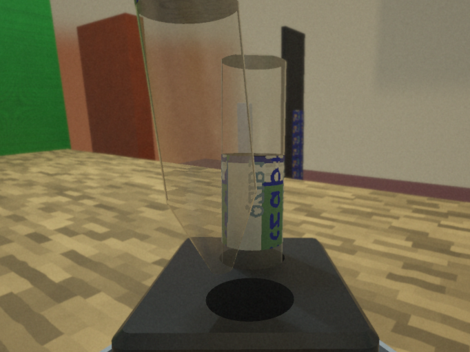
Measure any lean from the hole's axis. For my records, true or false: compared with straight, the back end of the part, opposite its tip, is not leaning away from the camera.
True
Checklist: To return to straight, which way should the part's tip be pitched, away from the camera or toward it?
The tip should be pitched 4° toward the camera.
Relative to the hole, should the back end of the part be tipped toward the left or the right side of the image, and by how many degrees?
Toward the right side, 6 degrees
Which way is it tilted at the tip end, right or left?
right
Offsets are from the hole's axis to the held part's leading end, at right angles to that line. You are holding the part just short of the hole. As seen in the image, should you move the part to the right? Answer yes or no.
Yes
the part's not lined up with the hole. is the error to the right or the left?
to the left
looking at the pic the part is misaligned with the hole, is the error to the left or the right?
to the left
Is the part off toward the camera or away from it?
toward
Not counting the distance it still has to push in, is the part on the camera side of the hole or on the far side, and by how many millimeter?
On the camera side, 2.0 mm.
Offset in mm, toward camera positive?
2.0 mm
